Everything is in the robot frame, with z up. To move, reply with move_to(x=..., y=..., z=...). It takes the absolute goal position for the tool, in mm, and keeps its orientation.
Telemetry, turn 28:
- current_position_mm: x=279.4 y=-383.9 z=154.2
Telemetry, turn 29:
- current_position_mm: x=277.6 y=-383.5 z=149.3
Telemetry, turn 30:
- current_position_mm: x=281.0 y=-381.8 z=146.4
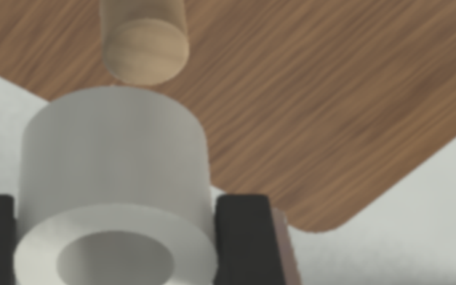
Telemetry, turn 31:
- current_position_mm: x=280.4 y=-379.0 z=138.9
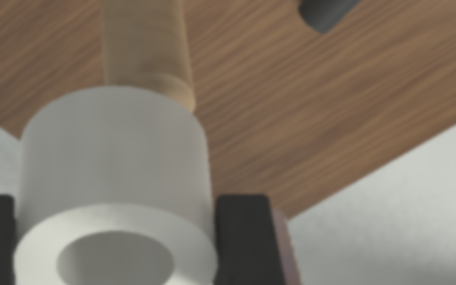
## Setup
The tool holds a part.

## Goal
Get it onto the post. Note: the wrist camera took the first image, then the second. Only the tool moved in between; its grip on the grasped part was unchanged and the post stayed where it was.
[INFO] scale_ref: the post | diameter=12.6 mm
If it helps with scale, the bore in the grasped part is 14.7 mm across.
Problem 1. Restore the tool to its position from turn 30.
move_to(x=281.0, y=-381.8, z=146.4)
